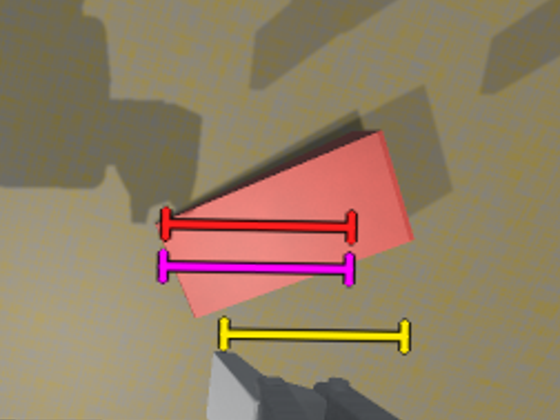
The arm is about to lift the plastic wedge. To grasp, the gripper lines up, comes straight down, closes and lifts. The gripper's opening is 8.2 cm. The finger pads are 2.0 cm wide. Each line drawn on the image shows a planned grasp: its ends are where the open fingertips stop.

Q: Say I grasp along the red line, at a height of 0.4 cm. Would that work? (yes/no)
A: no
